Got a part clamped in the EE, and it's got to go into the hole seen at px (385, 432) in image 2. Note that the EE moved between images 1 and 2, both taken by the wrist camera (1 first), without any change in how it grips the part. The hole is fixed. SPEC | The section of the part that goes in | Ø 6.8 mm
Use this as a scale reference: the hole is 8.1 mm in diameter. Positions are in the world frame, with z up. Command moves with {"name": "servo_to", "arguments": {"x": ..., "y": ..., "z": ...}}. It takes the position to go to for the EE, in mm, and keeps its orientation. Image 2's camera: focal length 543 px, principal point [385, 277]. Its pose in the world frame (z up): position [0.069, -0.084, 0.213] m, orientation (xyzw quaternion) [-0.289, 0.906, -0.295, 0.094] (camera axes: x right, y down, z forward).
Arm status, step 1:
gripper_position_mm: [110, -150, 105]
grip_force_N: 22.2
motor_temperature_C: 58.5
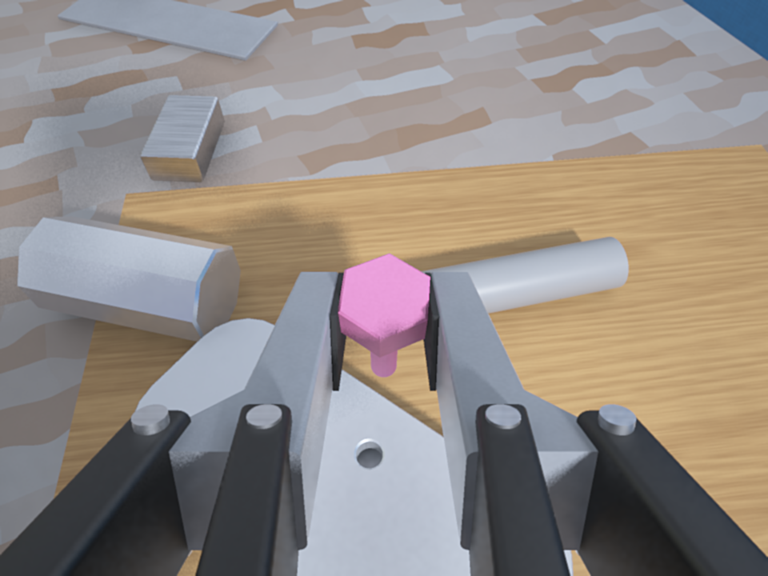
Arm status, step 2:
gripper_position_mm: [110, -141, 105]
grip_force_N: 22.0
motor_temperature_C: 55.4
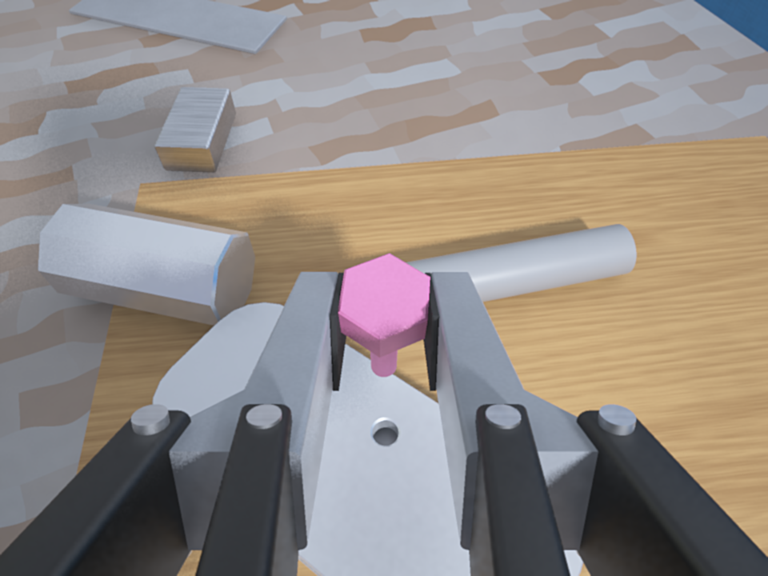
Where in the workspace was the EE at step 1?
[110, -150, 105]
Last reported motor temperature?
55.4 C
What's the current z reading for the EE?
105 mm
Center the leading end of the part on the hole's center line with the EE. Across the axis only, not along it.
{"name": "servo_to", "arguments": {"x": 106, "y": -136, "z": 105}}
